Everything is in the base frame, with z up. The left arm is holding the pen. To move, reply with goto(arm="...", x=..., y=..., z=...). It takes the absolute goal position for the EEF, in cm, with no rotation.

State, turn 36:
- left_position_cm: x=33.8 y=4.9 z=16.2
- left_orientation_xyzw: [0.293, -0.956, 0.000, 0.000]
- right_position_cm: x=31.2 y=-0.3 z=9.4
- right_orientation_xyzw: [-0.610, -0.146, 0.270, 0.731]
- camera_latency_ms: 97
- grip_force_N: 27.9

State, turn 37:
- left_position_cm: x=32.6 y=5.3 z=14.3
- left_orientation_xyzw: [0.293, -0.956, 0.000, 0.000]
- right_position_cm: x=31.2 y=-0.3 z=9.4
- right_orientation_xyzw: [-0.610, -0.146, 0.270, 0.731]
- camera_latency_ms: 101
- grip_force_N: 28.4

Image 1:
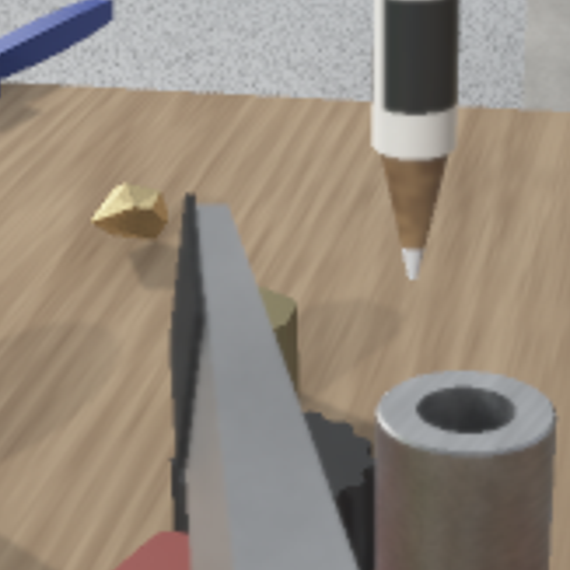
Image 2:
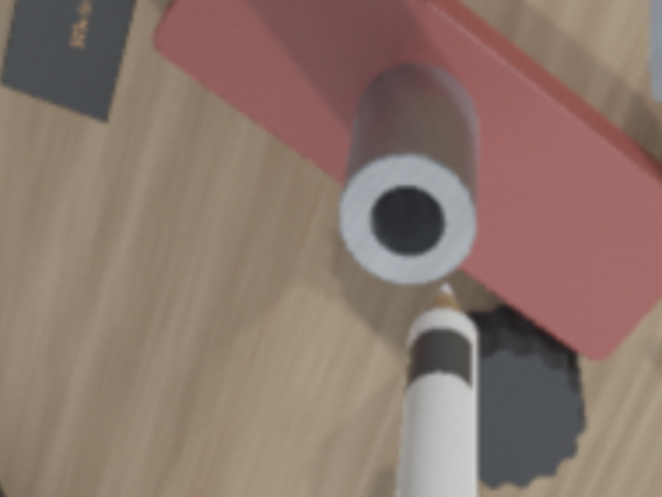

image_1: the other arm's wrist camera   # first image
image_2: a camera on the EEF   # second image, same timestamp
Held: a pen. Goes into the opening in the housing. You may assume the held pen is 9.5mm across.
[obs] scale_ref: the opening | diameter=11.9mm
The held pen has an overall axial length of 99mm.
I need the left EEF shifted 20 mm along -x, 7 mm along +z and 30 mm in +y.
goto(arm="left", x=30.6, y=8.3, z=15.0)

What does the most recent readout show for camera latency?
101 ms
